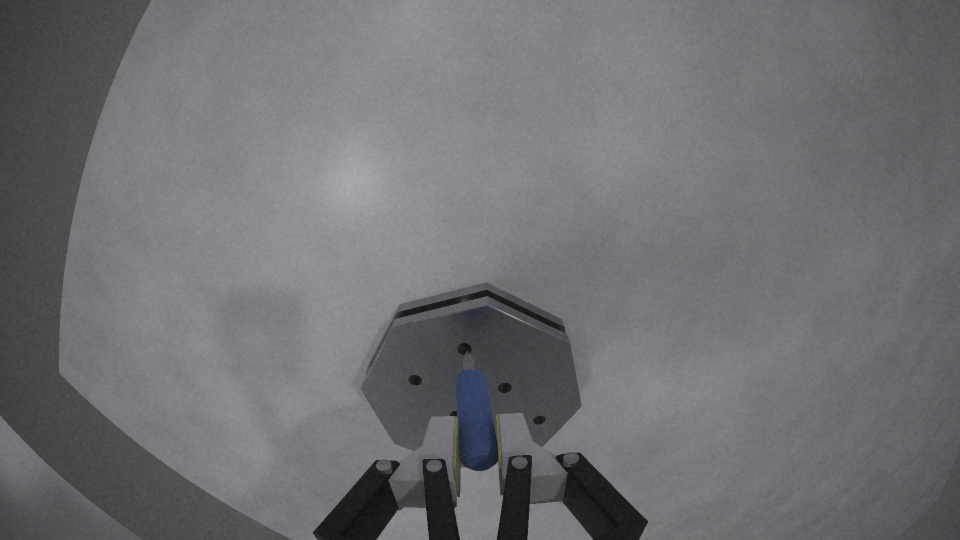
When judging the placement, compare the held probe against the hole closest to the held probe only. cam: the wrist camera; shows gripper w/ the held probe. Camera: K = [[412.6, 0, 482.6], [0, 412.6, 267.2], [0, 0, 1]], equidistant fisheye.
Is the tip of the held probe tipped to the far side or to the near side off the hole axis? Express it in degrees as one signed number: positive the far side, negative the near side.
0.8

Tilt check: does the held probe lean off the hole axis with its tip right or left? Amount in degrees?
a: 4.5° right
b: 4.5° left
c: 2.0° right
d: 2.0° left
b

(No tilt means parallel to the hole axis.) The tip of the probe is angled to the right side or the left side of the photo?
It is angled to the left side.

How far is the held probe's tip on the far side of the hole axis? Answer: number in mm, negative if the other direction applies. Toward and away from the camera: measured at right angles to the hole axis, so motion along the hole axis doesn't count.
-0.2
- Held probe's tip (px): (467, 351)
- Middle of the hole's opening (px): (464, 349)
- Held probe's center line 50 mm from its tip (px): (477, 437)
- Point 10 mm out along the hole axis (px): (464, 363)
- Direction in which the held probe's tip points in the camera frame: [-0.10, -0.42, 0.90]
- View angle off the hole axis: 36.9°
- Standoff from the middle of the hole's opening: 1.7 mm
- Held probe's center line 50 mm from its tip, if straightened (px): (465, 438)
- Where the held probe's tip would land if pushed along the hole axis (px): (467, 348)
